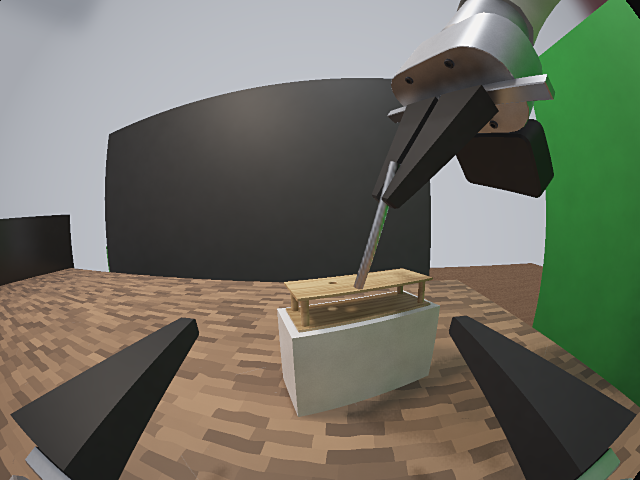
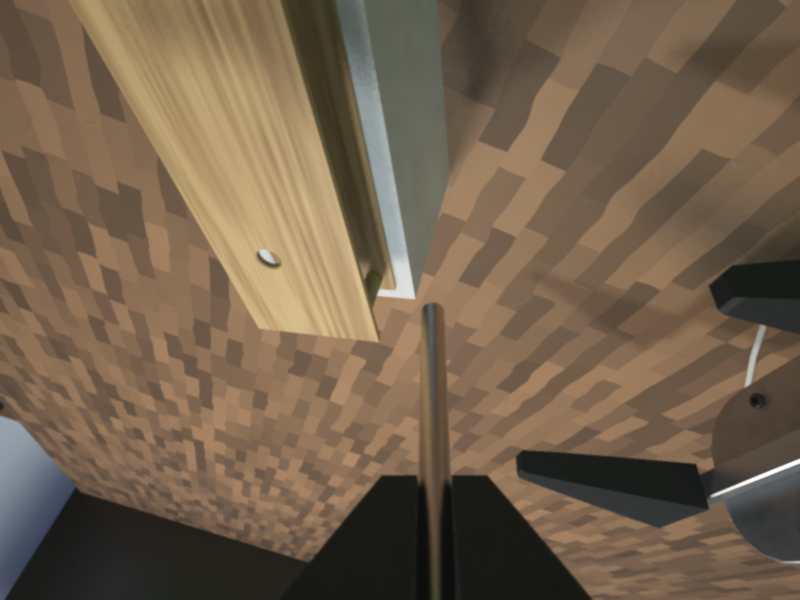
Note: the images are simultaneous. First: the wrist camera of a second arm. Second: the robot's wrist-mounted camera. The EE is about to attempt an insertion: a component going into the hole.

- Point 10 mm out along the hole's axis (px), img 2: (251, 290)
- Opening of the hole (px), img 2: (268, 259)
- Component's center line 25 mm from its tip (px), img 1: (373, 240)
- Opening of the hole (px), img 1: (332, 282)
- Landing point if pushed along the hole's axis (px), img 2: (439, 283)
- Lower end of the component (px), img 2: (432, 311)
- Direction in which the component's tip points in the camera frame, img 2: [0.03, -0.61, 0.79]
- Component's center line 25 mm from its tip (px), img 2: (433, 398)
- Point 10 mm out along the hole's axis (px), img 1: (332, 268)
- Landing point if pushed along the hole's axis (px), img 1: (357, 303)
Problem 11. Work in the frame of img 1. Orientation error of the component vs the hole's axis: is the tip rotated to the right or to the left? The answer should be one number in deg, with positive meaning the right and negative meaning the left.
-16
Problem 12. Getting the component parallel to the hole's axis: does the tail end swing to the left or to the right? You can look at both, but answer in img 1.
Left
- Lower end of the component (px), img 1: (358, 287)
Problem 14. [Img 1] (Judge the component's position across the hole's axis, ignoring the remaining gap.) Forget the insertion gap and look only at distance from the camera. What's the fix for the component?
Move it away from the camera.
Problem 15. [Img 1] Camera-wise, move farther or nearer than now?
Farther
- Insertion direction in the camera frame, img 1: [0.03, 0.99, 0.11]
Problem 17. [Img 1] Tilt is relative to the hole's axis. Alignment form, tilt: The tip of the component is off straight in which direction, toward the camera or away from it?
The tip is off straight by 6° away from the camera.
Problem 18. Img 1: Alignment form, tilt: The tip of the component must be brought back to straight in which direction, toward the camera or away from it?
The tip must be brought back 6° toward the camera.
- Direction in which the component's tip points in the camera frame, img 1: [-0.24, 0.94, 0.25]
